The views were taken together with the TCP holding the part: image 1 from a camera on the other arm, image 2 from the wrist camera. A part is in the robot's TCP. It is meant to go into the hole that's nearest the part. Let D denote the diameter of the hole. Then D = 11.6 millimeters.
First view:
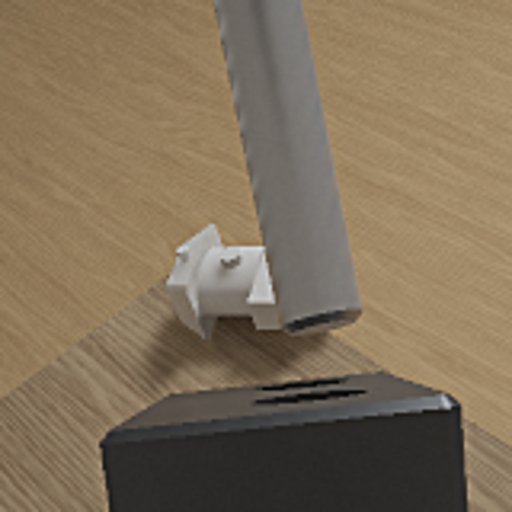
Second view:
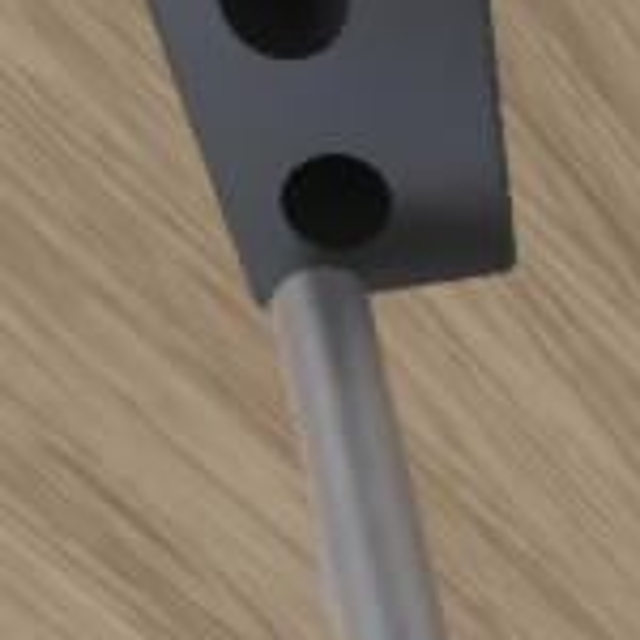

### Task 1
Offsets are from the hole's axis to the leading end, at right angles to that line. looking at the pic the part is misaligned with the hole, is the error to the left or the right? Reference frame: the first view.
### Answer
to the right

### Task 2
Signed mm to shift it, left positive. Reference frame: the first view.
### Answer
3.3 mm

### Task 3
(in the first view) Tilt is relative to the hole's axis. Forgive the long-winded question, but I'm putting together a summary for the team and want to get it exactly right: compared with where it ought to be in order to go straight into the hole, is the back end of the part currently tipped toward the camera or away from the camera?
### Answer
Away

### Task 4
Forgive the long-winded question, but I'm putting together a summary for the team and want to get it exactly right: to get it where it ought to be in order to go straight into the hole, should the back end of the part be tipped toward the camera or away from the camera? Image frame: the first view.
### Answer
Toward

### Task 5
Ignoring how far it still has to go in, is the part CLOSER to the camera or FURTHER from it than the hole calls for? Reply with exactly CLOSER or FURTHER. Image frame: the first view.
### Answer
FURTHER

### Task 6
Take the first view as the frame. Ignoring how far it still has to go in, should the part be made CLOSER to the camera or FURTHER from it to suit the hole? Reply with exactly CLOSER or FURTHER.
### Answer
CLOSER

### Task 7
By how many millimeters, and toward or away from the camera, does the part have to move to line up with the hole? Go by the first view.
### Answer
5.7 mm toward the camera.

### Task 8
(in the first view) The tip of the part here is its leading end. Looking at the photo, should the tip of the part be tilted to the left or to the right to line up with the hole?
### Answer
To the left.
